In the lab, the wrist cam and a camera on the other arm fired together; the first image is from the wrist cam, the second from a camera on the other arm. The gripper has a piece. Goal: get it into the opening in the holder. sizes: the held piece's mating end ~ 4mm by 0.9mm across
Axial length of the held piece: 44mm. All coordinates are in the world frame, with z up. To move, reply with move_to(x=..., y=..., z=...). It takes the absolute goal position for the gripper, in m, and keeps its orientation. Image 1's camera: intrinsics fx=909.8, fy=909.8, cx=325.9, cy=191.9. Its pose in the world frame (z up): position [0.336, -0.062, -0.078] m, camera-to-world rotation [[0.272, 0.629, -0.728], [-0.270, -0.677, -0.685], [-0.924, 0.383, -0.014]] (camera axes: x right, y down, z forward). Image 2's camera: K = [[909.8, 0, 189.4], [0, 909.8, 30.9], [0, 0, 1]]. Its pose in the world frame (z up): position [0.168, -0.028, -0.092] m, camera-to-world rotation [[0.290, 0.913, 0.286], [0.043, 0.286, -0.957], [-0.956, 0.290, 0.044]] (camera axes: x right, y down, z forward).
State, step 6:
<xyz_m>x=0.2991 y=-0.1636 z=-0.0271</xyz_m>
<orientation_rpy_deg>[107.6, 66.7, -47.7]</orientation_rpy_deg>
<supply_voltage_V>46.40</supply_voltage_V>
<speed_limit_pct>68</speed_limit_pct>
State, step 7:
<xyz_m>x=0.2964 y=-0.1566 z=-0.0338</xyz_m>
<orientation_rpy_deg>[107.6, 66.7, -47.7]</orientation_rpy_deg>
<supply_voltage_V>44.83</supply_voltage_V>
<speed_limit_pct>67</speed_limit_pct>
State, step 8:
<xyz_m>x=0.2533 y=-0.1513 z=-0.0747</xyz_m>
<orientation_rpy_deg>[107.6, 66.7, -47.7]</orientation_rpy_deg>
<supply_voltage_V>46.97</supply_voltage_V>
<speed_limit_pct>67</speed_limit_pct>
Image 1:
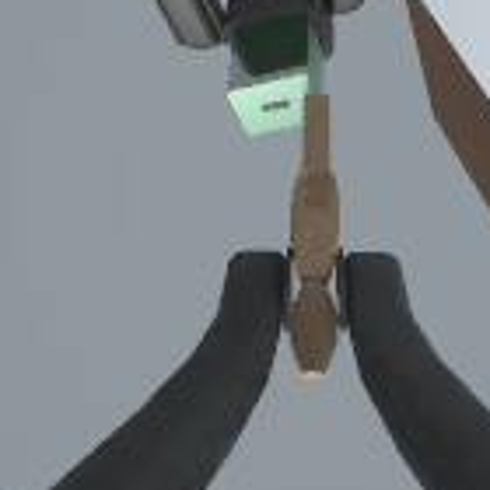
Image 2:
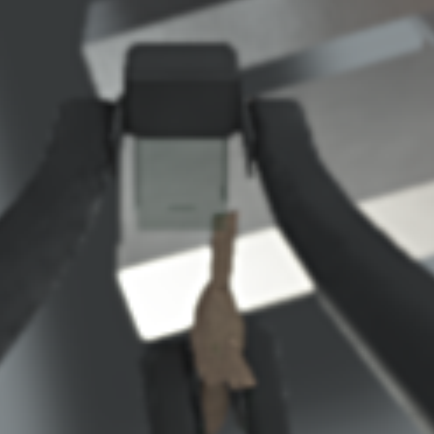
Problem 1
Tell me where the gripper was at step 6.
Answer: x=0.2991 y=-0.1636 z=-0.0271
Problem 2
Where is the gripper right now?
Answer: x=0.2533 y=-0.1513 z=-0.0747
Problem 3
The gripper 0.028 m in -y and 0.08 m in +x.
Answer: move_to(x=0.3333, y=-0.1793, z=-0.0747)
